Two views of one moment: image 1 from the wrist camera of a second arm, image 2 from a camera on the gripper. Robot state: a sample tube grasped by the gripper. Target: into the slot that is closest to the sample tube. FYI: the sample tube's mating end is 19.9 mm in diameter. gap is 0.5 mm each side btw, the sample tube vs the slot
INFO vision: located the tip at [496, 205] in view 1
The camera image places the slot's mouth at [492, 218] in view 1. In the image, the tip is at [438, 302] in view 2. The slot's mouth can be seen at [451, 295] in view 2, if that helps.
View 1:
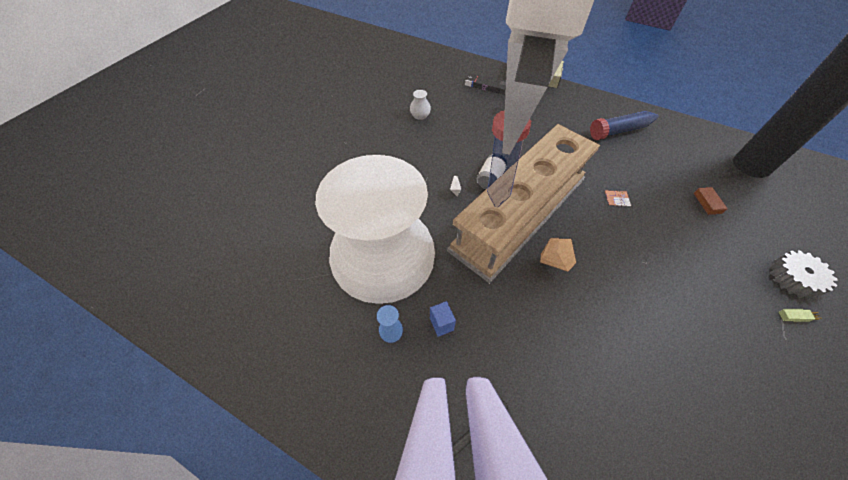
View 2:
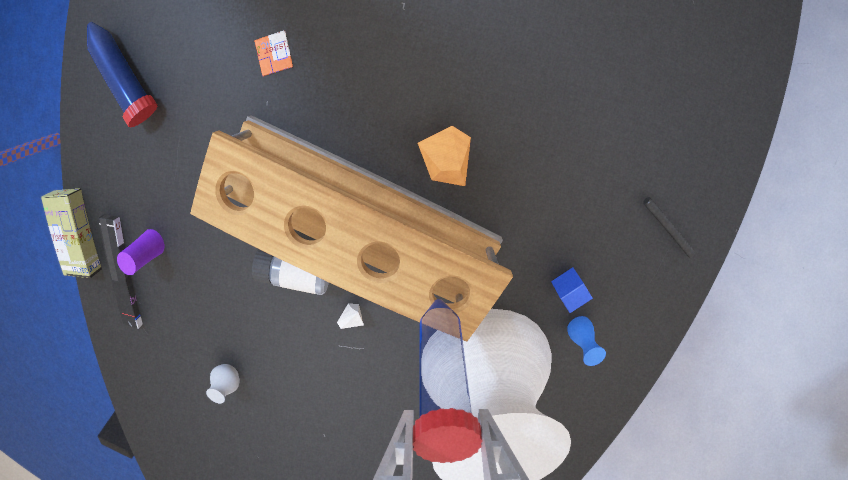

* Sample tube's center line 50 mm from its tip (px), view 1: [504, 163]
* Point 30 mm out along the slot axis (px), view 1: [498, 195]
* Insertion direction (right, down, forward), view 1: [0.00, 0.55, 0.83]
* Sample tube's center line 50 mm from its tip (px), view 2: [443, 371]
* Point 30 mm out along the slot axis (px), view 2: [454, 327]
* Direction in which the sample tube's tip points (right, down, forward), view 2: [-0.01, -0.44, 0.90]
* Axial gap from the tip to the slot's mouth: 9.5 mm
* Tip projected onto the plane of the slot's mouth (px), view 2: [438, 293]
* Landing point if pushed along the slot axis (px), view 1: [494, 212]

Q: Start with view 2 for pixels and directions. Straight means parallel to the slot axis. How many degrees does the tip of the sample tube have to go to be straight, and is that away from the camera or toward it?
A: 3°, away from the camera

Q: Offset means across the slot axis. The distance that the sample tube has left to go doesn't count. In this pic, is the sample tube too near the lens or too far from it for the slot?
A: Too near

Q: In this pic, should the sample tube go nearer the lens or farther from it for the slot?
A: Farther

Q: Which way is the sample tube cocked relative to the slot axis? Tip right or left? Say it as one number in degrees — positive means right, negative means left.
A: 0

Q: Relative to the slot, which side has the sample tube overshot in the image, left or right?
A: Left

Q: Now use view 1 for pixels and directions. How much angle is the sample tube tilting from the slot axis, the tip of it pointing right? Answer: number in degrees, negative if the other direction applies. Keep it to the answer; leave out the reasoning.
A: 3

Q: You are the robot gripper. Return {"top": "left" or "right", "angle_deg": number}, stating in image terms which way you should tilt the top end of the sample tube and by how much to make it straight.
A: {"top": "right", "angle_deg": 3}
